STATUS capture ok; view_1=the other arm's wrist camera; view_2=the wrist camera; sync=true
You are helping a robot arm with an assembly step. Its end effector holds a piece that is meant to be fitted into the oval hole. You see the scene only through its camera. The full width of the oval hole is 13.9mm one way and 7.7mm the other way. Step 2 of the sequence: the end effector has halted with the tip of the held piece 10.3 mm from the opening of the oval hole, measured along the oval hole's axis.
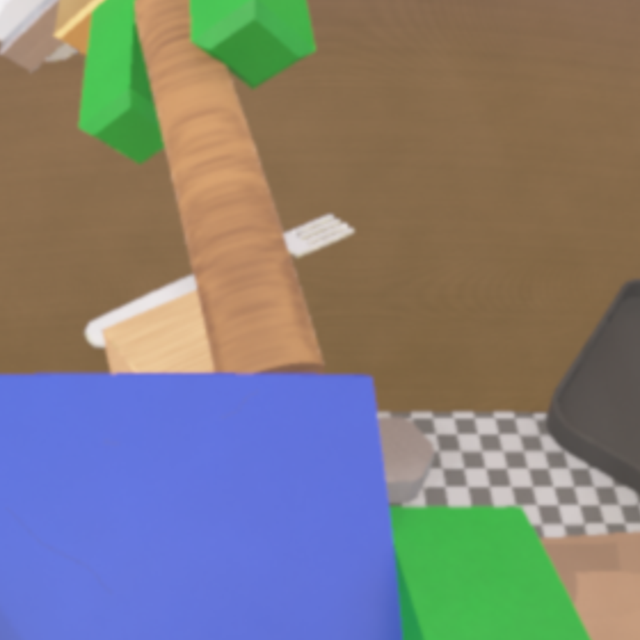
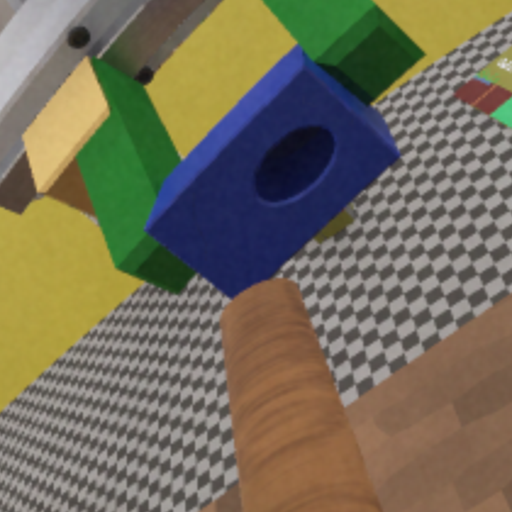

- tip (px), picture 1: (271, 382)
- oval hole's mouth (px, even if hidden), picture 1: (119, 425)
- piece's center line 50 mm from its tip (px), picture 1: (198, 109)
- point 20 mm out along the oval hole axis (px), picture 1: (126, 266)
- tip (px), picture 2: (258, 305)
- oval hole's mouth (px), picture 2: (294, 165)
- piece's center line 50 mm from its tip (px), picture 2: (306, 503)
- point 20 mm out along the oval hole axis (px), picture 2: (296, 212)
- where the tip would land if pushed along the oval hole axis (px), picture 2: (260, 275)
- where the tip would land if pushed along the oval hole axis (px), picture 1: (277, 465)
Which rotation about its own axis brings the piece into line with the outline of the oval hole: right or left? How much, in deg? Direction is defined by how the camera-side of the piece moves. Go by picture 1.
right, 18.0°
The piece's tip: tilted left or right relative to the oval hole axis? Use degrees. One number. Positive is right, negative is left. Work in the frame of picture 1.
8.4
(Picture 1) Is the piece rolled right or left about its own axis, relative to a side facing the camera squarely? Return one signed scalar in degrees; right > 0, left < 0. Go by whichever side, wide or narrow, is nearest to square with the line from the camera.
-4.4
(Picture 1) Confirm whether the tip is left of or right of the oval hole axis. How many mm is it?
right, 15.6 mm
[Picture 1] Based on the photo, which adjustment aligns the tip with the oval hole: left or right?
left
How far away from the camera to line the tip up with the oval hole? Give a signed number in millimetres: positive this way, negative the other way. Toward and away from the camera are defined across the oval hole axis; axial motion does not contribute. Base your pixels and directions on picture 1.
-8.9
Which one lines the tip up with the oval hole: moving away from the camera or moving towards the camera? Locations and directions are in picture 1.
towards
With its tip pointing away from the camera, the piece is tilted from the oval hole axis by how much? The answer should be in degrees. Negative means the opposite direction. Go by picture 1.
-0.3
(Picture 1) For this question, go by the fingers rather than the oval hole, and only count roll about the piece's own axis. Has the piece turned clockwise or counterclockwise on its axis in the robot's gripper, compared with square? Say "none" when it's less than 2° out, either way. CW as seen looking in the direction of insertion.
counterclockwise
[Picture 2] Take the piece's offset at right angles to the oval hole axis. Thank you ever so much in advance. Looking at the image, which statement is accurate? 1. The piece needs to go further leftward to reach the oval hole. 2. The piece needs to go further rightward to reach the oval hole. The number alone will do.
2
